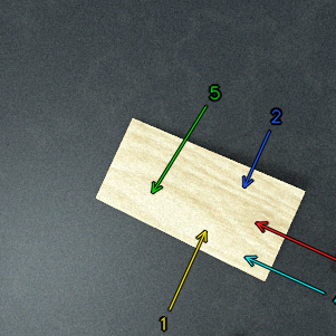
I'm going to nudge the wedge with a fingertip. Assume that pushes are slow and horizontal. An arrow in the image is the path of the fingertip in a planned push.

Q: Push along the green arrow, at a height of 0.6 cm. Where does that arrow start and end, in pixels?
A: From (206, 106) to (152, 192)

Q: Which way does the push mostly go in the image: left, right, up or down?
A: down

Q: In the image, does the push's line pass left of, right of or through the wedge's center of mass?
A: Left of it

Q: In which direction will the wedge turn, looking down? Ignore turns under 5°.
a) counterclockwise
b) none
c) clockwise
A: a
